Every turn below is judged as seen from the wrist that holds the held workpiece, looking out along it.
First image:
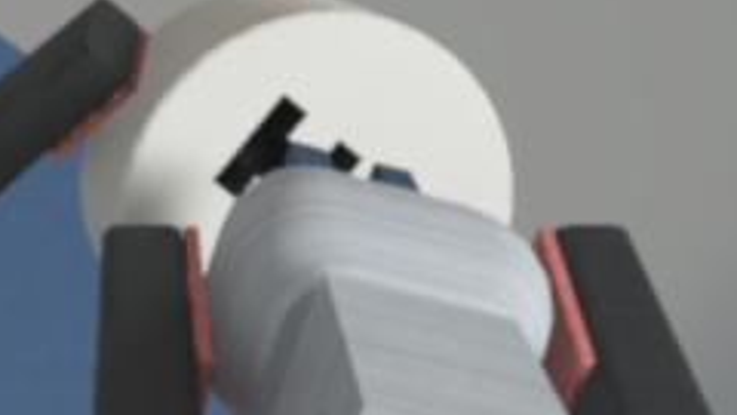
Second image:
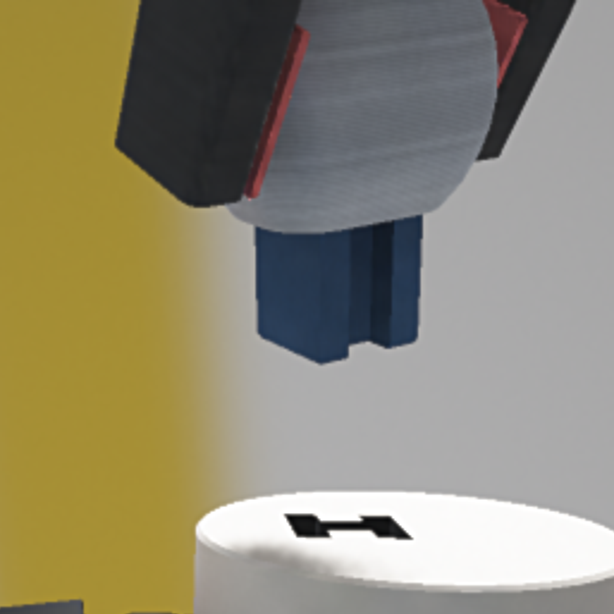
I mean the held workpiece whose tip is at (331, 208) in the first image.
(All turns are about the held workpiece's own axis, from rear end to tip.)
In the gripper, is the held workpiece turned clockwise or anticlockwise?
Clockwise

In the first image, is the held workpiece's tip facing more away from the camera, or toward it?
Away
